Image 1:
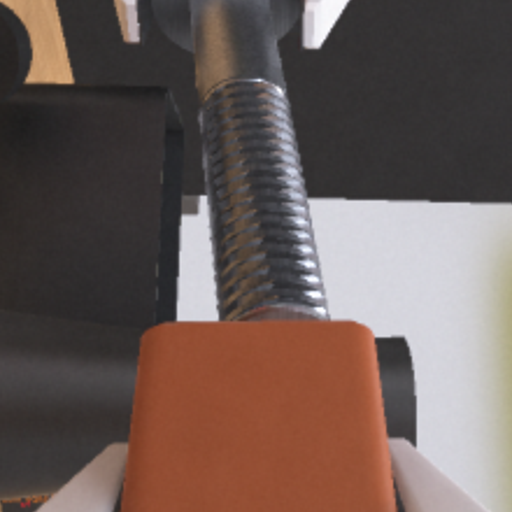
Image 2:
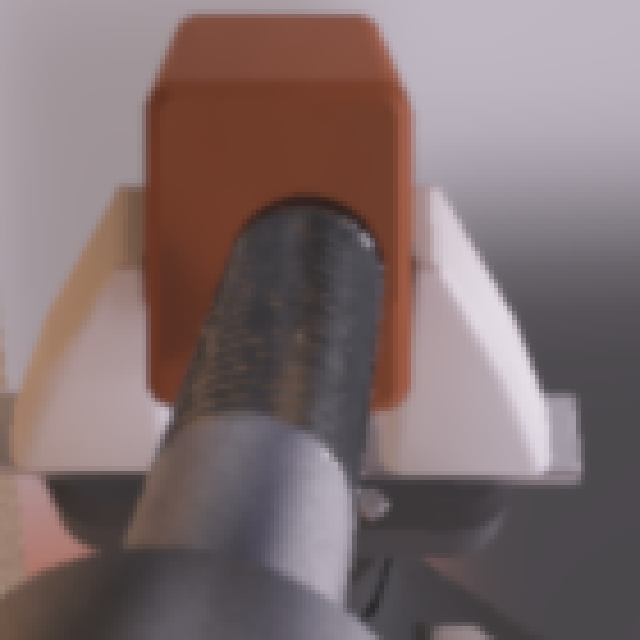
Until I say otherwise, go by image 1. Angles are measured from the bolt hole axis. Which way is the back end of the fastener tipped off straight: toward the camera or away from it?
The back end is tipped toward the camera.

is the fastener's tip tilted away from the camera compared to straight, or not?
yes

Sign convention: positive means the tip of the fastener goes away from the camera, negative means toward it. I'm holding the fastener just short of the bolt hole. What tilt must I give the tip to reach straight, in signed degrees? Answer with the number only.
-6

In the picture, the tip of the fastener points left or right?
right

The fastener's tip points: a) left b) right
b

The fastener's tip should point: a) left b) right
a

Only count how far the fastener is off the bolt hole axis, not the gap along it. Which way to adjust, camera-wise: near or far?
Near.

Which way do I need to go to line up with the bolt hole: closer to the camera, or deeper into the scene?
Closer to the camera.

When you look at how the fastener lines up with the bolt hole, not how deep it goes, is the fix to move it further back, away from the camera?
No
